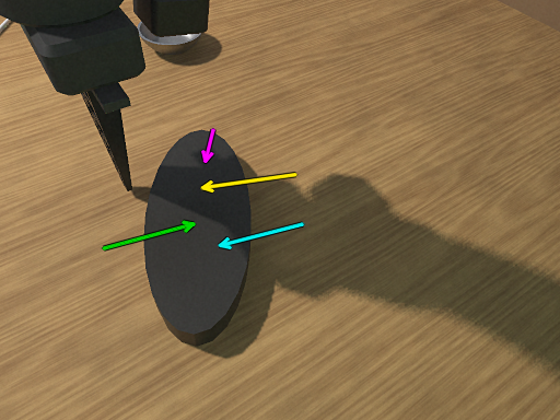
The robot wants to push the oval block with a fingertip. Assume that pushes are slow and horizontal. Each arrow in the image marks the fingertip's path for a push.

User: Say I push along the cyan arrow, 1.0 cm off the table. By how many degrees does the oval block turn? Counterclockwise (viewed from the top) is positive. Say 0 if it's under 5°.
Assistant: -16

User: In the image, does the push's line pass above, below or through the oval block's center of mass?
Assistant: Below it

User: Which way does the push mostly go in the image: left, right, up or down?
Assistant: left

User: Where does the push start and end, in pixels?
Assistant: From [302, 224] to [220, 245]
